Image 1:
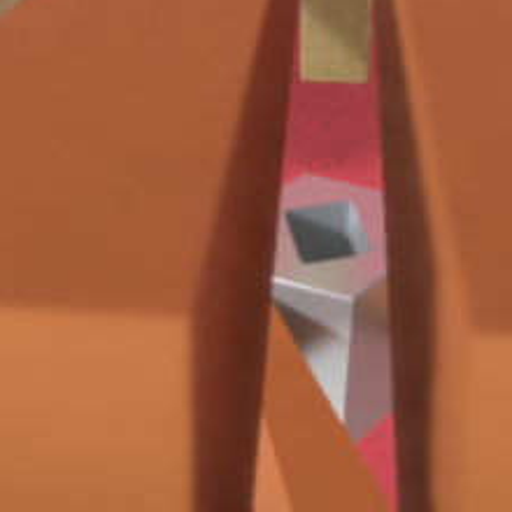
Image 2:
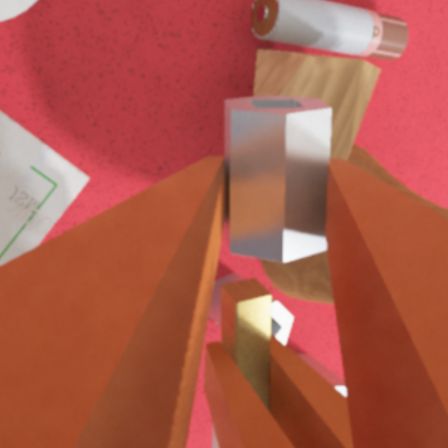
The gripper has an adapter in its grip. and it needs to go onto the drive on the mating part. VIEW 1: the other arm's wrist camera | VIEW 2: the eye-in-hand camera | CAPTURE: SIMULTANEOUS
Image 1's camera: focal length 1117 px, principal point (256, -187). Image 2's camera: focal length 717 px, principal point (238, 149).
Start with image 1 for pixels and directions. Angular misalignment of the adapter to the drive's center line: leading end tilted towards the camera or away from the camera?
towards

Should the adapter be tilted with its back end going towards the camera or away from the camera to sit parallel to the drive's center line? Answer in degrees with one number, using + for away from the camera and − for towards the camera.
-4

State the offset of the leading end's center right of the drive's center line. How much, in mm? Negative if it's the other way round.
-0.6

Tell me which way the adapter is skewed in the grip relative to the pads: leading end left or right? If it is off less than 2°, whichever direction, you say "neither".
neither

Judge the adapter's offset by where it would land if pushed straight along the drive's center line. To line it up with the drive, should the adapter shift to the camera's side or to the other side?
the other side

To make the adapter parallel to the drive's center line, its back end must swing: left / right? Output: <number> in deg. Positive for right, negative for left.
2

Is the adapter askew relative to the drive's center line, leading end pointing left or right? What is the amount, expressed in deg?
right, 2°

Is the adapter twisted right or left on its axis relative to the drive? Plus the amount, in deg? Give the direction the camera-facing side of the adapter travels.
right, 18°
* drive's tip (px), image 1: (334, 62)
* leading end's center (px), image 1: (327, 231)
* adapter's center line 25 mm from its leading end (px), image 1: (318, 360)
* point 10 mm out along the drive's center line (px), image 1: (333, 122)
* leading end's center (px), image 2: (274, 242)
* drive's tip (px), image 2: (245, 289)
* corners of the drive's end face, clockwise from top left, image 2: (220, 284), (255, 277), (272, 295), (235, 303)
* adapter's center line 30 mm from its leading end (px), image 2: (276, 105)
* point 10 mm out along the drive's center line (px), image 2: (246, 252)
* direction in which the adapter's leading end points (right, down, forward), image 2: [-0.01, 0.97, 0.23]
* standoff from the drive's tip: 18.2 mm
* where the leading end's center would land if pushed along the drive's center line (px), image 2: (272, 316)
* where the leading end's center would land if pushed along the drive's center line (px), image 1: (329, 118)

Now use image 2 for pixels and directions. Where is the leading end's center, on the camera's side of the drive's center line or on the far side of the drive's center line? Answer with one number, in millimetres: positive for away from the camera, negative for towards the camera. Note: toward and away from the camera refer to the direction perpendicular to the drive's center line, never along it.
-11.6

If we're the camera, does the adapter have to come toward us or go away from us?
away from us
